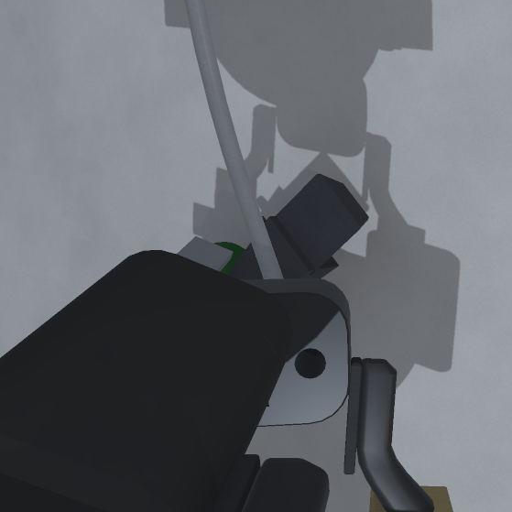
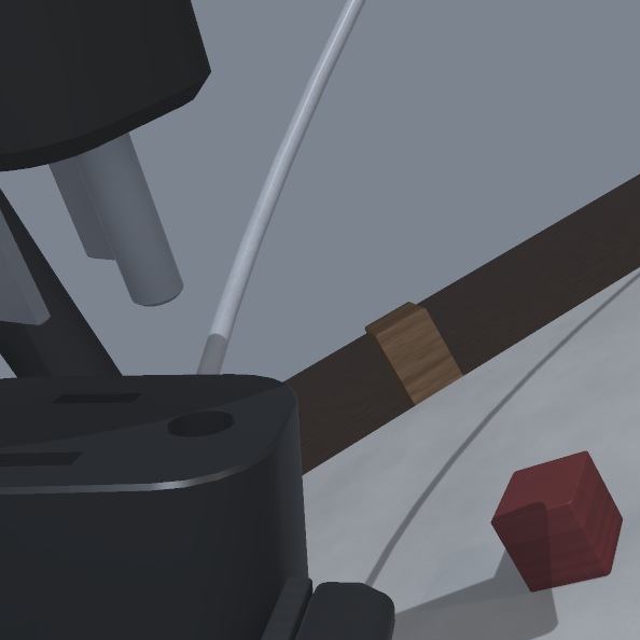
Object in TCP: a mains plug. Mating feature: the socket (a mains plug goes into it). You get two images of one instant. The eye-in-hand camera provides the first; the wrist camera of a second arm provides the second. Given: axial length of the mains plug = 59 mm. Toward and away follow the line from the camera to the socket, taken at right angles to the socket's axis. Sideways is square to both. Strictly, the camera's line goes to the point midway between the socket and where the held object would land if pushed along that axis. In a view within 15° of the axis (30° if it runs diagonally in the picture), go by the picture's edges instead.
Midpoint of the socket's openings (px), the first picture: (276,364)
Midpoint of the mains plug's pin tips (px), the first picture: (231,292)
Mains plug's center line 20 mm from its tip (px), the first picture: (186,351)
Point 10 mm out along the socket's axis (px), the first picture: (269,380)
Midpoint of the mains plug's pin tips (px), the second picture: (111,291)
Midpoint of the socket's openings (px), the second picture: (129,424)
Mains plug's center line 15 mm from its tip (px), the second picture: (50,145)
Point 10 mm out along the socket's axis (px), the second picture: (115,310)
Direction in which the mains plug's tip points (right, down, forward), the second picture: [0.09, 0.85, 0.53]
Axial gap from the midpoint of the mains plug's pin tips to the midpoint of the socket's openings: 8.0 mm
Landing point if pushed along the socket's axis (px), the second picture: (121,369)
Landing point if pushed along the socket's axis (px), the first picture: (239,285)
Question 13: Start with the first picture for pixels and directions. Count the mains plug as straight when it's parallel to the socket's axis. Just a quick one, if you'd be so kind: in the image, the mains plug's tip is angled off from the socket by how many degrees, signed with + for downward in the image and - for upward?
-15°
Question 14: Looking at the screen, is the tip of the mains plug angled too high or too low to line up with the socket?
Too high
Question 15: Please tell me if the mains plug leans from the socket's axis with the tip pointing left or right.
Right
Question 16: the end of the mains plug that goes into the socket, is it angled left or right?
right
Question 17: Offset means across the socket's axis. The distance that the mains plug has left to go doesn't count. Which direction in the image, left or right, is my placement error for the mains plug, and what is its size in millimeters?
Left, 6.2 mm
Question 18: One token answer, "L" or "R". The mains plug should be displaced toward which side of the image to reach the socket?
R
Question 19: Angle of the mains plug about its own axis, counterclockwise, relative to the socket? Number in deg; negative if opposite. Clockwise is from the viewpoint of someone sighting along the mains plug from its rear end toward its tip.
-24
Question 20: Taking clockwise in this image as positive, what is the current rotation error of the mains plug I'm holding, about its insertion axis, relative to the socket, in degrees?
+24°
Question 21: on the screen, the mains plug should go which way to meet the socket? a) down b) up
a
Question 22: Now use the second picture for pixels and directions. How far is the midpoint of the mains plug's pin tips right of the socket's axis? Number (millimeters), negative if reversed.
-0.1
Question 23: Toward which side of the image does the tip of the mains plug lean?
Right
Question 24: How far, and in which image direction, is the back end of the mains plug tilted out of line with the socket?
13° to the left
